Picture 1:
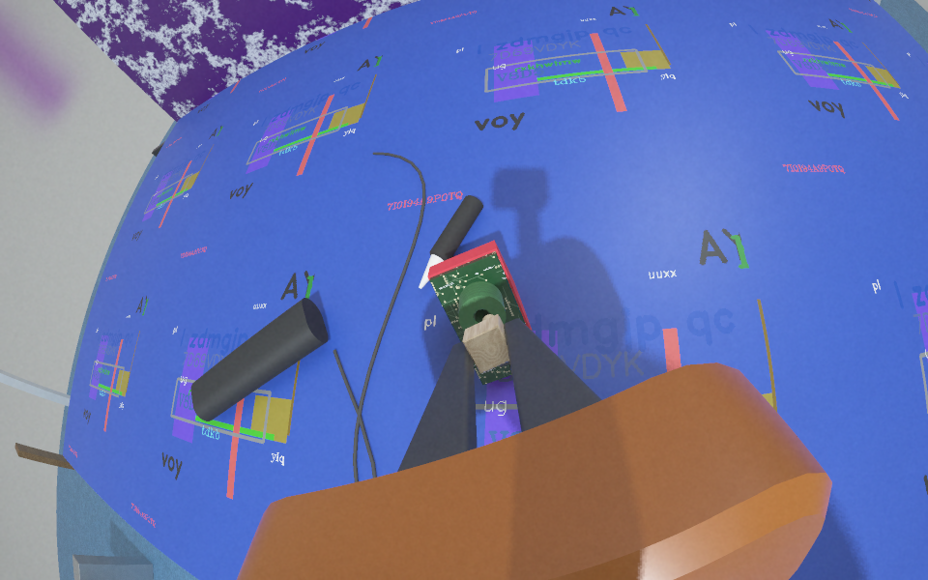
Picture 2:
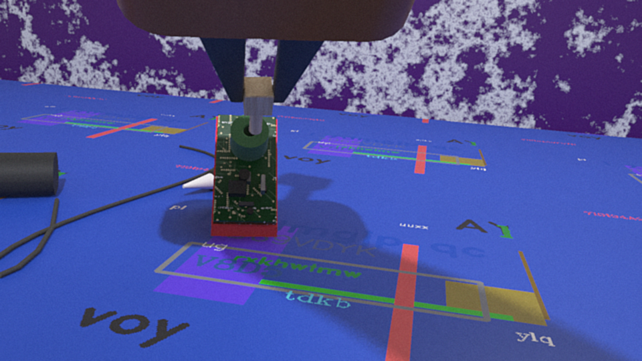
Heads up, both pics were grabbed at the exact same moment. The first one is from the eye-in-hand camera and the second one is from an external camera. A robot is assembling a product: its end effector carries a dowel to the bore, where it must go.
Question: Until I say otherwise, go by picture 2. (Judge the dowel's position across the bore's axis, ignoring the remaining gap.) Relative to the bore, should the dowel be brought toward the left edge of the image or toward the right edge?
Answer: It should be brought toward the left edge.
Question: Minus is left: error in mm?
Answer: 3.0 mm
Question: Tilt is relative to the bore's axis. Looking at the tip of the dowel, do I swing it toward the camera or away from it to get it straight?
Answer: Away
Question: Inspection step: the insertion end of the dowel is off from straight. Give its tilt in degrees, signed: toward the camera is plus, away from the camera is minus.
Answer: 11°
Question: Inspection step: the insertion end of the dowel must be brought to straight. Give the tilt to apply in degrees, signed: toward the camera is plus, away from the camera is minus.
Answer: -11°
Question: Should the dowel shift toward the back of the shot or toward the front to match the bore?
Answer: Toward the back
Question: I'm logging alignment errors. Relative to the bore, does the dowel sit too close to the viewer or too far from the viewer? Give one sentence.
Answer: It sits too close to the viewer.
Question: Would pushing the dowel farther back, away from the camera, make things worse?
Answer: No
